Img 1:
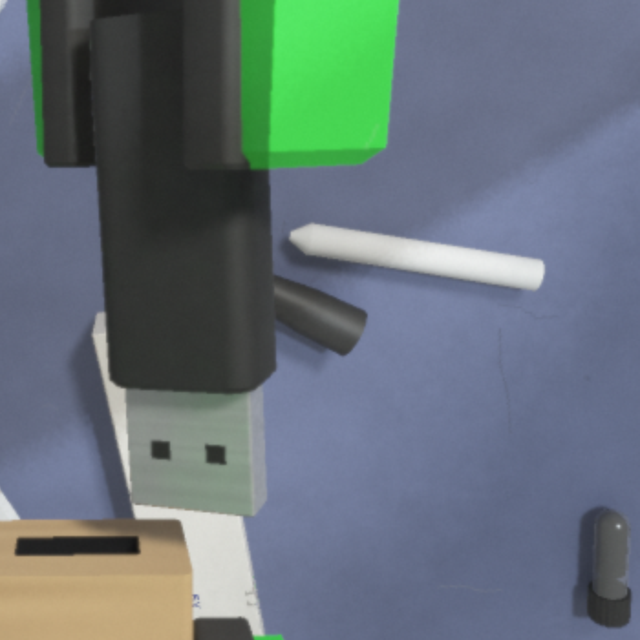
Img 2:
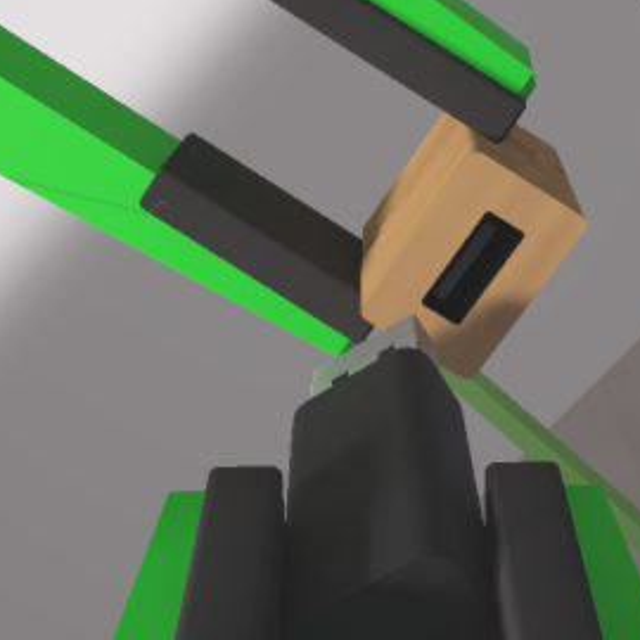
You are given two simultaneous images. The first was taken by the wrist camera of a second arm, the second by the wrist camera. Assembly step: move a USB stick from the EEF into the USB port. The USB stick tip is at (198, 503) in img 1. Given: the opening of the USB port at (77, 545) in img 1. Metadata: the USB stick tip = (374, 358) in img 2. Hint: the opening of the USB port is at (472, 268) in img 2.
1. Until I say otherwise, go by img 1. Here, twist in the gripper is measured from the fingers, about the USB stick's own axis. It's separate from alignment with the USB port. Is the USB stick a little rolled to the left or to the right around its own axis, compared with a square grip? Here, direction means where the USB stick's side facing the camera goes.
right
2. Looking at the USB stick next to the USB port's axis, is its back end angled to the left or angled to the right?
left
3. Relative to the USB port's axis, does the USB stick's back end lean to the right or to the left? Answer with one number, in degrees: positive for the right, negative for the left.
-2.4
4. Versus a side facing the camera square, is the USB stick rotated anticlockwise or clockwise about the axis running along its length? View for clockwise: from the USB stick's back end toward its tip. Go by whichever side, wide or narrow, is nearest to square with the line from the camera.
clockwise
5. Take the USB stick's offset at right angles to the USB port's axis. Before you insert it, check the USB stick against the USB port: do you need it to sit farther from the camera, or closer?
Farther
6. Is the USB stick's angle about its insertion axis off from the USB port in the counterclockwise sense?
No.
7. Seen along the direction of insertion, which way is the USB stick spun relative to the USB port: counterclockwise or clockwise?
It's spun clockwise.
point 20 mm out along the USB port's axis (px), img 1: (73, 349)
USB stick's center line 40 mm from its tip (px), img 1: (177, 71)
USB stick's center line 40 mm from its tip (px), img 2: (387, 603)
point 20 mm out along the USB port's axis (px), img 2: (489, 359)
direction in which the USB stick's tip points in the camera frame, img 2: [0.01, -0.22, 0.98]
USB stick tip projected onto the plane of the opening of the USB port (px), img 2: (374, 332)
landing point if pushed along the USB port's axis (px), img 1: (198, 563)
